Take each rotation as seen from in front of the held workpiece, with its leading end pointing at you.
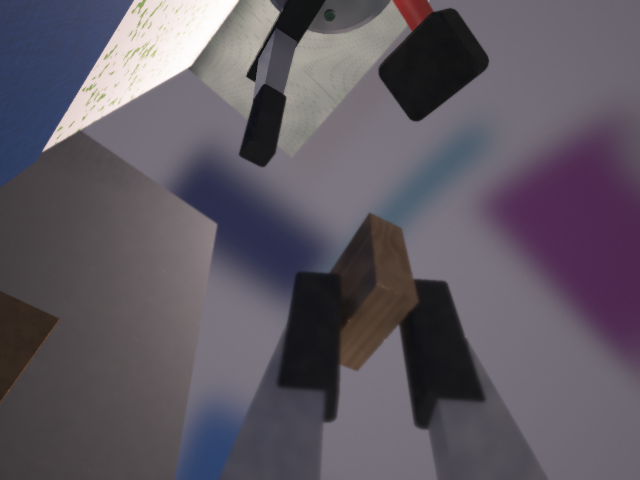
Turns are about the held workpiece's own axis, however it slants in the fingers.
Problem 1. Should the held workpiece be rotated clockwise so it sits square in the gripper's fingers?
Yes
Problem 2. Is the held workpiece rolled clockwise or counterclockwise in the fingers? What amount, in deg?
24° counterclockwise
